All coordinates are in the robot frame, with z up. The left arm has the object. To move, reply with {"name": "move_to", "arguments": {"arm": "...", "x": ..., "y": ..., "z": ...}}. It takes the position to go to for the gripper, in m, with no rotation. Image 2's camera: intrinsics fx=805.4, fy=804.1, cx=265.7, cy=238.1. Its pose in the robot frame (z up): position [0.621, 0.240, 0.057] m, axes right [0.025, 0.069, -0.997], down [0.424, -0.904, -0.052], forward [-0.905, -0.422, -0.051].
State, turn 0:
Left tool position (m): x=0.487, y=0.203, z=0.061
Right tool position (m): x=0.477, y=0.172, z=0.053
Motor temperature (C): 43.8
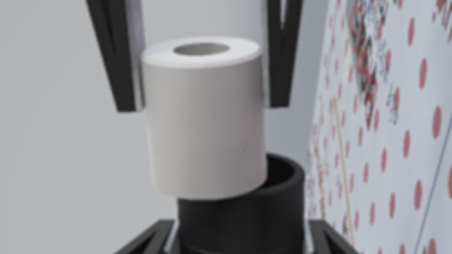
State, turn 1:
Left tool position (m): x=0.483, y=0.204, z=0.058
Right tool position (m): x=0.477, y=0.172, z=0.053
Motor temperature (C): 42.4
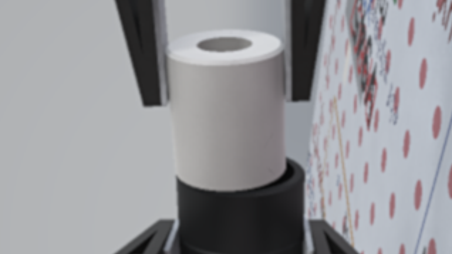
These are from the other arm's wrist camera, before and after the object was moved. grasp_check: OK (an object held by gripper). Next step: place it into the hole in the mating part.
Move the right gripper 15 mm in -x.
{"name": "move_to", "arguments": {"arm": "right", "x": 0.462, "y": 0.172, "z": 0.053}}

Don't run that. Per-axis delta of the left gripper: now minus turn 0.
x=-0.004, y=0.001, z=-0.003

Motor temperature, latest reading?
42.4 C
